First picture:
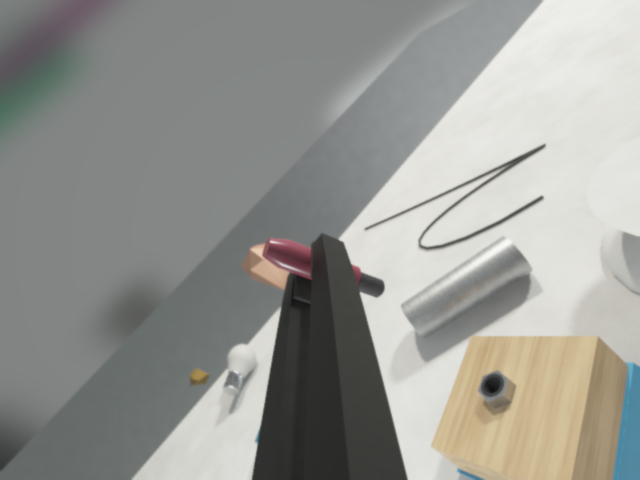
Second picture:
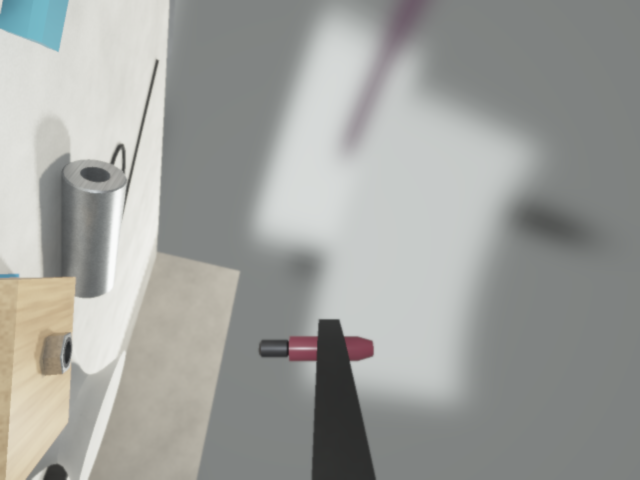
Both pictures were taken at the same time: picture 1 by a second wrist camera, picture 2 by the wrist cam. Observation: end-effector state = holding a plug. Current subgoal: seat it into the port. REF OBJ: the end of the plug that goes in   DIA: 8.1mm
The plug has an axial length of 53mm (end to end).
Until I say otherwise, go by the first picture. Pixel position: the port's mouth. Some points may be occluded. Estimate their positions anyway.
(492, 385)
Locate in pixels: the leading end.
(380, 289)
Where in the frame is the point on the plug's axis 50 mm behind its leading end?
(272, 250)
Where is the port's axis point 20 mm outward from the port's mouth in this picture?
(464, 361)
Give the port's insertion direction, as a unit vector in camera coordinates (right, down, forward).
[0.75, 0.63, 0.20]
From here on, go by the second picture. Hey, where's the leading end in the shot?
(259, 348)
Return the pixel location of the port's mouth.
(67, 352)
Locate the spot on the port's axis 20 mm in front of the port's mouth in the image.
(123, 348)
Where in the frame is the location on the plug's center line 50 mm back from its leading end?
(366, 348)
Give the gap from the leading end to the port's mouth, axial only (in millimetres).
76.9 mm
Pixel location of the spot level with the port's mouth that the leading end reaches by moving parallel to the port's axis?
(65, 363)
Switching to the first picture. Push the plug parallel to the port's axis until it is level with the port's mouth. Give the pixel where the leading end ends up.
(498, 389)
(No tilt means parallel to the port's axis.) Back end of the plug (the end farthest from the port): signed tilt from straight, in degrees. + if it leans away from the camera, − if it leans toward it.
-10°
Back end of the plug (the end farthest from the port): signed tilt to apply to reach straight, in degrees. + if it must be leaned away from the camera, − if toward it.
10°
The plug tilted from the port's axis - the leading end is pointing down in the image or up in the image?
up
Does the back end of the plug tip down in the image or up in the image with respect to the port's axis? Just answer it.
down
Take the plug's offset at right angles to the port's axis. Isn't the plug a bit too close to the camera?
Yes
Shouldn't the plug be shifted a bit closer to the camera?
No
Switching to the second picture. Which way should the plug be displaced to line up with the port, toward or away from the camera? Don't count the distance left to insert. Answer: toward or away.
away
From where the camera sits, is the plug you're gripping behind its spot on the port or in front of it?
In front
